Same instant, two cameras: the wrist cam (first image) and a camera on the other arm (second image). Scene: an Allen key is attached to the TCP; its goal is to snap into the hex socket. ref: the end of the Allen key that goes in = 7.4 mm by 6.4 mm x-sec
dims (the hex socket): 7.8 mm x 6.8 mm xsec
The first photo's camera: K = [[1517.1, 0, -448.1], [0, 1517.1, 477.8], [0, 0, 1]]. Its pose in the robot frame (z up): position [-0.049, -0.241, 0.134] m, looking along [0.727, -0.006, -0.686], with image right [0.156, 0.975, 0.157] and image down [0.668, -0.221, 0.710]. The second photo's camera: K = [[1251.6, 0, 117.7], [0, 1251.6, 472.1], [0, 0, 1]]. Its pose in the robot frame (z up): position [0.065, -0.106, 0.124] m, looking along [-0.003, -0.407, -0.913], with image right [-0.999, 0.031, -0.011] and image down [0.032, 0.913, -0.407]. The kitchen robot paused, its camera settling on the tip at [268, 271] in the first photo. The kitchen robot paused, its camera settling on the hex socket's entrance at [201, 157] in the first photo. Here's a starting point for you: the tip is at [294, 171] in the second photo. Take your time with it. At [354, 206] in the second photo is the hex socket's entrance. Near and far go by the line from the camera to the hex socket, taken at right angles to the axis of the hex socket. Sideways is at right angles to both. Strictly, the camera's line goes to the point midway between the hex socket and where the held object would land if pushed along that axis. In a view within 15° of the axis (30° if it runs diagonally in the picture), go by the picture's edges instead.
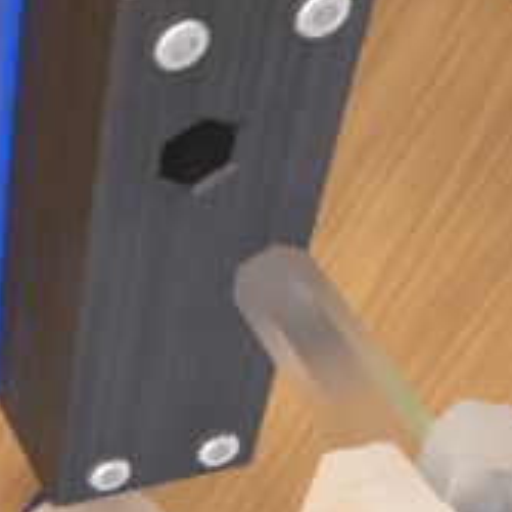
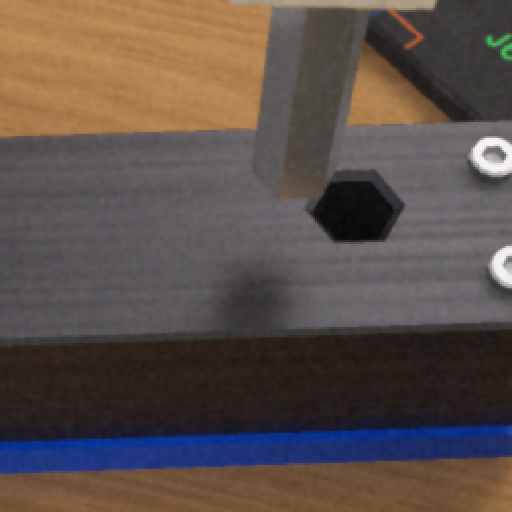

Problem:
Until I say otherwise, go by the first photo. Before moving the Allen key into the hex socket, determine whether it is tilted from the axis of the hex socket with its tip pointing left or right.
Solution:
right

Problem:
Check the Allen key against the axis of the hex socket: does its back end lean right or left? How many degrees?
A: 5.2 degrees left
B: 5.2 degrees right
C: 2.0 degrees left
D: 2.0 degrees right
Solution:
C

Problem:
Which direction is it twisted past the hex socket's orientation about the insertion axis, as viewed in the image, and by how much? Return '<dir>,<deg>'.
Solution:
counterclockwise,2.4

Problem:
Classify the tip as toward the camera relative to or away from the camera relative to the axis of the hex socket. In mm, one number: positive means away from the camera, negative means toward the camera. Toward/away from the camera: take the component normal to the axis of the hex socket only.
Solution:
7.5
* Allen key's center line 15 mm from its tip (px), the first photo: [346, 383]
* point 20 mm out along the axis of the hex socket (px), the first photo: [310, 292]
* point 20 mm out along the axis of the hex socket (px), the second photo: [395, 54]
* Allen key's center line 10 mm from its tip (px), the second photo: [307, 88]
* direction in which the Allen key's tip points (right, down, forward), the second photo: [0.02, 0.44, 0.90]
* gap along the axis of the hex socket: 9.4 mm
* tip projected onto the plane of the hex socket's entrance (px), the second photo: [282, 235]
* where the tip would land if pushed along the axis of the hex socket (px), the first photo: [220, 211]
